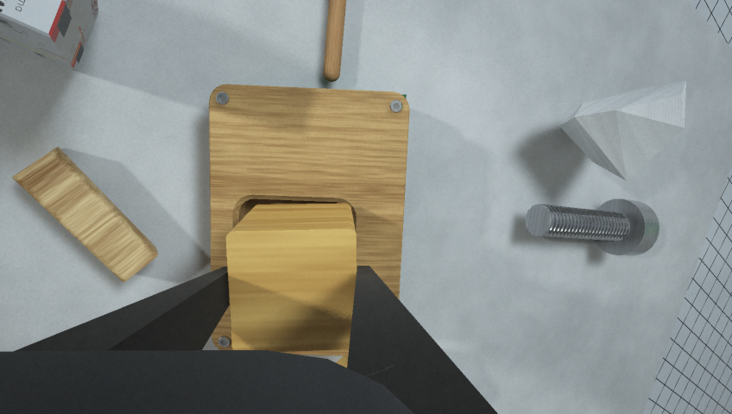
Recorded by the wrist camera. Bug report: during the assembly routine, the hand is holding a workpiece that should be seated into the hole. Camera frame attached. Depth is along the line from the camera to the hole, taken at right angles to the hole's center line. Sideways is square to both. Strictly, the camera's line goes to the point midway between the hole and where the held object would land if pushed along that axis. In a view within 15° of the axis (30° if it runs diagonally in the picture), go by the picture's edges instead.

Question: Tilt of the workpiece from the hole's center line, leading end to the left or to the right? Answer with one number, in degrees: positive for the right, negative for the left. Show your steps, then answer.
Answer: Leading end at [303, 251]
30 mm back along its center line: [297, 275]
If it were straight, that would be at [294, 274]
The difference has a component of 3.6 px to the right
At about 3.06 px/mm, that's 3.6 / 3.06 = 1.2 mm
Its rear end leans asin(1.2 / 30) = 2° that way, so its leading end points to the left
So: -2
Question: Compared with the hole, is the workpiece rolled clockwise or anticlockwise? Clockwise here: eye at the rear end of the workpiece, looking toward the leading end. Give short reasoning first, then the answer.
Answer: Across its leading end, its midline runs from [254, 252] to [351, 250]
Matched to the hole, that would run from [254, 249] to [351, 252]
So it's rolled about 3° anticlockwise
So: Anticlockwise
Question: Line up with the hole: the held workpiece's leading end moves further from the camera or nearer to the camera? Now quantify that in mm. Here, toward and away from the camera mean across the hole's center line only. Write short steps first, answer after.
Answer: Leading end at [303, 251], hole at [294, 256]
Gap along the axis ≈ 7.6 mm
Pushed straight in, it lands at [305, 246]
Its miss has a component of 13.6 px nearer to the camera
Scale that way ≈ 2.38 px/mm
Offset = 13.6 / 2.38 = 5.7 mm
So: Further, 5.7 mm
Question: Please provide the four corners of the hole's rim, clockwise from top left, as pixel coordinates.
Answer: [237, 199], [352, 203], [347, 310], [237, 307]
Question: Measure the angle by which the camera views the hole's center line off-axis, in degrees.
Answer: 17°
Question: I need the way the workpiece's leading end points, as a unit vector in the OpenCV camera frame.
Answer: [-0.06, -0.17, 0.98]
